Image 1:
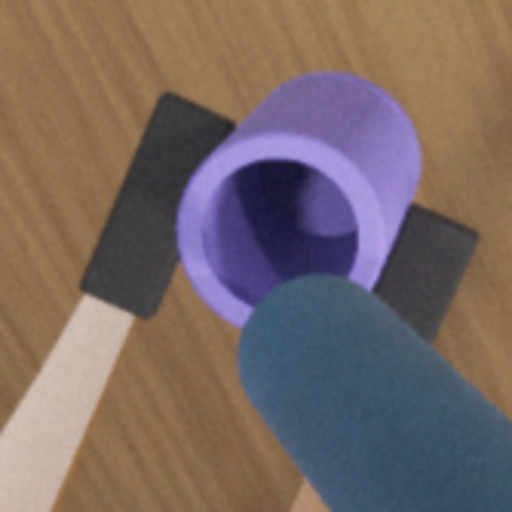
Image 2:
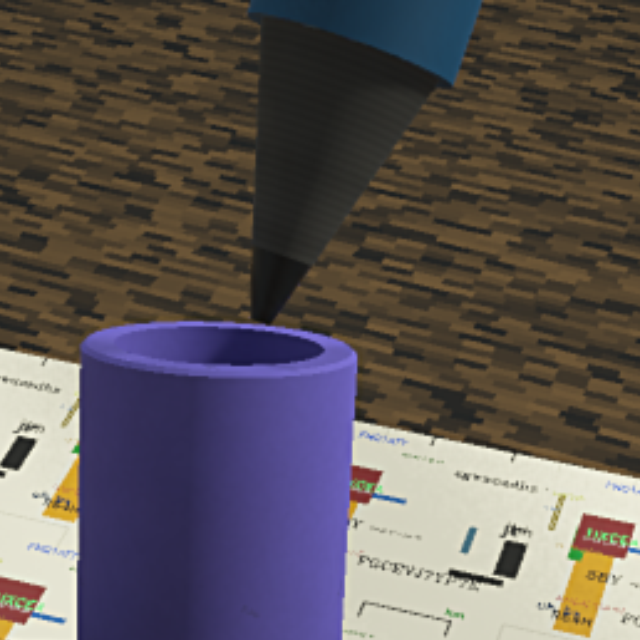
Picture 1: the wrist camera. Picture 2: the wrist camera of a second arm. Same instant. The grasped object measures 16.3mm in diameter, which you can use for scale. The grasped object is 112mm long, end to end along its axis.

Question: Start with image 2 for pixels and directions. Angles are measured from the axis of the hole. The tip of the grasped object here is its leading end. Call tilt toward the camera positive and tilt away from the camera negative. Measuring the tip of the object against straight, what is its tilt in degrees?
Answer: +8°
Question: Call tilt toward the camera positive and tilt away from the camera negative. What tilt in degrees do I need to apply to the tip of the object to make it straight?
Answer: -8°
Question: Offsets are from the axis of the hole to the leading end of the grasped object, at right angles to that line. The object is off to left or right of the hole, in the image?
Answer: Right
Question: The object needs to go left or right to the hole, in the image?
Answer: Left
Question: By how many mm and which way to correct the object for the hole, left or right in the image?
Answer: 3.1 mm left
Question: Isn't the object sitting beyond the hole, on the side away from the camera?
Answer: No
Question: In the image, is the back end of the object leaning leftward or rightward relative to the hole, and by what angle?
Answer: Rightward, 16°
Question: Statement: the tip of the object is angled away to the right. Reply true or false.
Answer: false
